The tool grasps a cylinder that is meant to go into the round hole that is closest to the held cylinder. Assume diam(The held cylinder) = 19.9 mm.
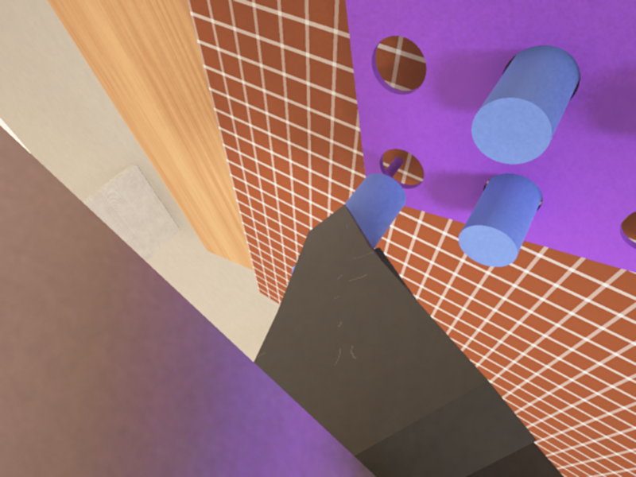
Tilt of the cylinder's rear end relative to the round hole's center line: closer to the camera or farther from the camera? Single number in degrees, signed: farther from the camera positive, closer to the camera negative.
0

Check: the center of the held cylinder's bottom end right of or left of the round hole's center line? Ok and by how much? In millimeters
0 mm

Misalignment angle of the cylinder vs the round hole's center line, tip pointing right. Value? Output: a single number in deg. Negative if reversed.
0

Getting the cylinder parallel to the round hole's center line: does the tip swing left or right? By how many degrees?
0 degrees
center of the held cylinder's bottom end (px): (384, 192)
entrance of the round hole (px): (401, 169)
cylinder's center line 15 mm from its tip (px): (366, 215)
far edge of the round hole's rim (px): (391, 182)
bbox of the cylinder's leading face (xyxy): [363, 173, 405, 210]
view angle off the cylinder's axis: 49 degrees
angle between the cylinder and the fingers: 45 degrees
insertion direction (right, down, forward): [0.55, -0.68, 0.49]
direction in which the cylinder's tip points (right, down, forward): [0.55, -0.68, 0.49]
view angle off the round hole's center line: 45 degrees

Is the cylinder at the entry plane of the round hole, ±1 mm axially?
no
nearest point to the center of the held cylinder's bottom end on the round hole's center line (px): (383, 192)
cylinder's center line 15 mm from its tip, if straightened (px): (366, 215)
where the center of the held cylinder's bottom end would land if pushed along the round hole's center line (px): (401, 169)
